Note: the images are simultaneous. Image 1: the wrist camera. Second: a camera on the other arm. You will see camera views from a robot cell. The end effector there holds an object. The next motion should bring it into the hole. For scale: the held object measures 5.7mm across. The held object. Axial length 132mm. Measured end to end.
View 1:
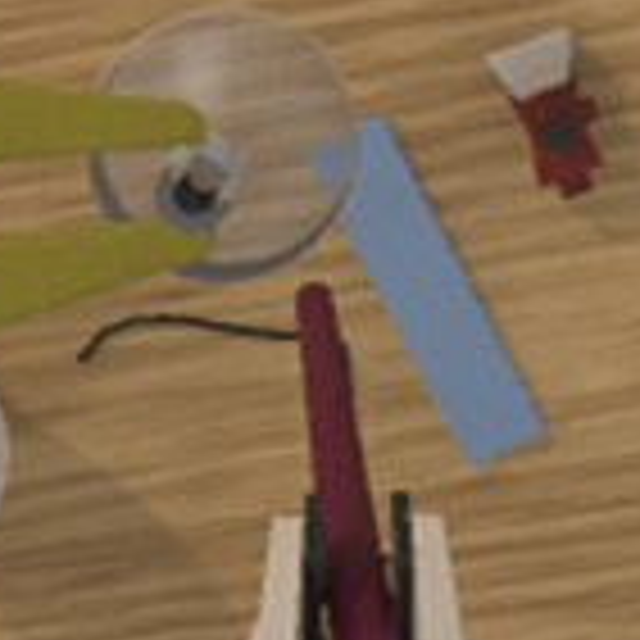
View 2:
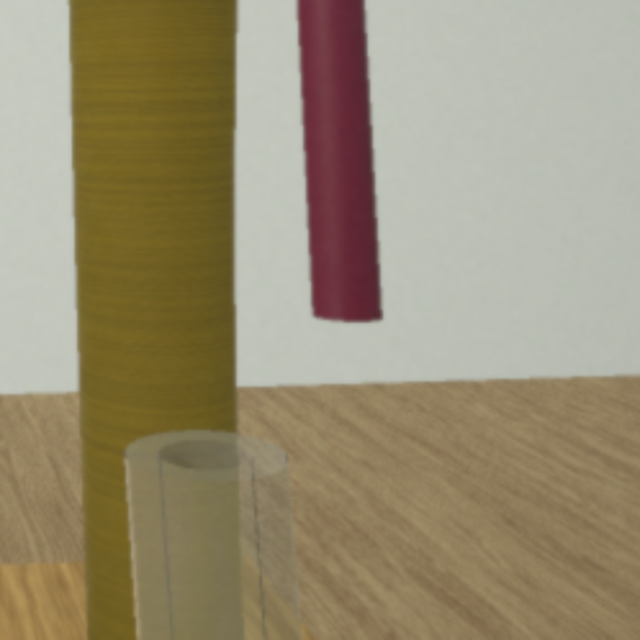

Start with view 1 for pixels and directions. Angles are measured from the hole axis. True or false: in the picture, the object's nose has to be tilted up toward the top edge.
False
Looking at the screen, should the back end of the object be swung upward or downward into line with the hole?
upward
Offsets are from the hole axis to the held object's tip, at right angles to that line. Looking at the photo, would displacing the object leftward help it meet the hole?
Yes
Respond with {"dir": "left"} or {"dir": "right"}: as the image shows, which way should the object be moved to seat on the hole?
{"dir": "left"}
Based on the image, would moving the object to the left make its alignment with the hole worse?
No
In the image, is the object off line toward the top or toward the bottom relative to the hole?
Toward the bottom
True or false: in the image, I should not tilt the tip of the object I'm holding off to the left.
True
